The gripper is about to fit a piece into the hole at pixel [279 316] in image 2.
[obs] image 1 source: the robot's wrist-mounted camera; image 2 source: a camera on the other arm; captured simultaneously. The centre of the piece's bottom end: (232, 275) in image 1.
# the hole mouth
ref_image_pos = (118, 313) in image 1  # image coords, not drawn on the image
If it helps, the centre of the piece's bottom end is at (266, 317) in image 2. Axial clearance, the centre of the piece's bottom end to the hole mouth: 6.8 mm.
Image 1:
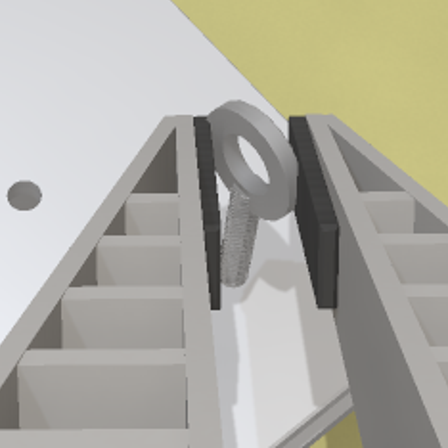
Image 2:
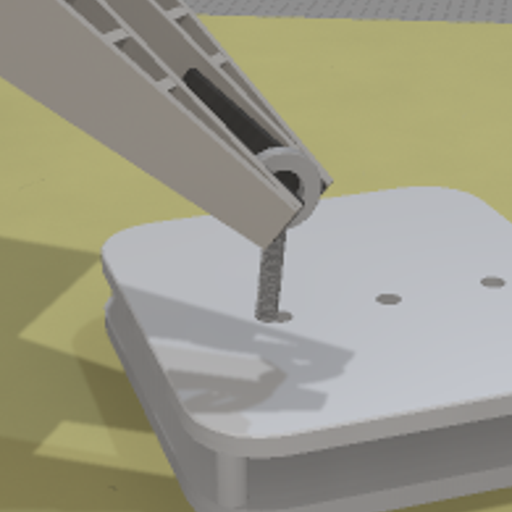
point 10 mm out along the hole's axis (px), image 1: (124, 278)
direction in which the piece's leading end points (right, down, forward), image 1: [-0.06, 0.72, 0.69]
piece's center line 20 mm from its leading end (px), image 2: (277, 210)
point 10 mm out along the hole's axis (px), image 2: (278, 265)
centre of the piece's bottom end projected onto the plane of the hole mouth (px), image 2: (267, 353)
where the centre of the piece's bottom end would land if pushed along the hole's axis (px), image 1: (225, 298)
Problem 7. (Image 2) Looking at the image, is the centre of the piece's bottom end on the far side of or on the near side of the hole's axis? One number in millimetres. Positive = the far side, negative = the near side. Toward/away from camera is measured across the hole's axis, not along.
-14
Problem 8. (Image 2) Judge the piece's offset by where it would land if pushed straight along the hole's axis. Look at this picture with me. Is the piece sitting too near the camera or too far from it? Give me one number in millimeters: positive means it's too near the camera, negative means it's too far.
+14 mm
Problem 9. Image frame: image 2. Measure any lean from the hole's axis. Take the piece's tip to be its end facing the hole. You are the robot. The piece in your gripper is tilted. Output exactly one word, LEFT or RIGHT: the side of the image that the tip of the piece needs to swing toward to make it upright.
RIGHT
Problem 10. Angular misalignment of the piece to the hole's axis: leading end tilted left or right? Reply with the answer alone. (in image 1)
right
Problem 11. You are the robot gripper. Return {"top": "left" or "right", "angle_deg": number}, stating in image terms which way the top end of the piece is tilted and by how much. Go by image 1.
{"top": "left", "angle_deg": 3}
